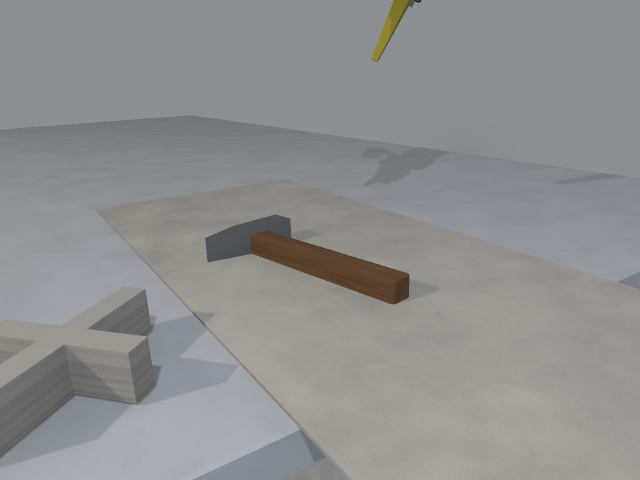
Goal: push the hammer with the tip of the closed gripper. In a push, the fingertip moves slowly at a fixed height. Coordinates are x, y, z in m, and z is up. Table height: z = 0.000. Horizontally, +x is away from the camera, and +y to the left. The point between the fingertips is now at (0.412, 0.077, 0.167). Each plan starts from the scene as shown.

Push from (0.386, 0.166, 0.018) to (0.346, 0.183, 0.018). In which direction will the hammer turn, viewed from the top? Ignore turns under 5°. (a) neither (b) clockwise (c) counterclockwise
a

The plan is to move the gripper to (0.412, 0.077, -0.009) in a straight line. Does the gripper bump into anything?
Yes

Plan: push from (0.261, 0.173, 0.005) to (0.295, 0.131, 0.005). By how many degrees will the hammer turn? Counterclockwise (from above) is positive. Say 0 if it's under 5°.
31

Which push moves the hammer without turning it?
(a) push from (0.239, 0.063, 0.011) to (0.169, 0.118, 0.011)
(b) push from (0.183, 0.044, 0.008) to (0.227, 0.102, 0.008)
(b)

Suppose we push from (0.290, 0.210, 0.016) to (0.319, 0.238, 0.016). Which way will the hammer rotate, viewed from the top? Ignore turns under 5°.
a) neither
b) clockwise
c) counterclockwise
b

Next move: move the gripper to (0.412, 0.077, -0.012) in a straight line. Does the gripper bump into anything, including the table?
Yes.
